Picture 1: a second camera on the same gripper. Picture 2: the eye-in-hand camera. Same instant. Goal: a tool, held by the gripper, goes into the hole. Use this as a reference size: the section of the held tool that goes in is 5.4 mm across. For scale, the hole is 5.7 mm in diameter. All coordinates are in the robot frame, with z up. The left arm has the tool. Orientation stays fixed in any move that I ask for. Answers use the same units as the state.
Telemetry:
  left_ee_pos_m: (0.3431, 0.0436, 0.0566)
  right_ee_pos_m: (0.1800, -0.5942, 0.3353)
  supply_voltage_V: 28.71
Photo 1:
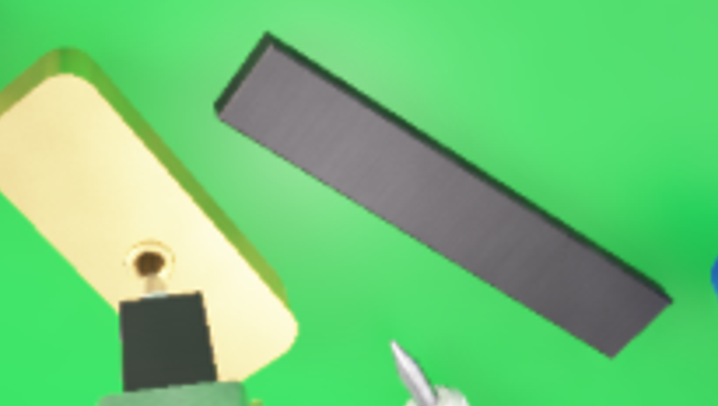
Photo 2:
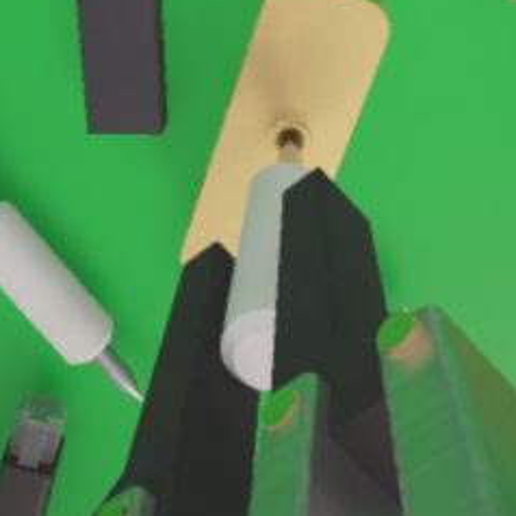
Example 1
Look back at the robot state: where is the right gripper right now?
(0.1800, -0.5942, 0.3353)
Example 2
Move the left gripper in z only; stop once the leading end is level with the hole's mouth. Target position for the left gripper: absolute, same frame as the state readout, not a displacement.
(0.3431, 0.0436, 0.0555)
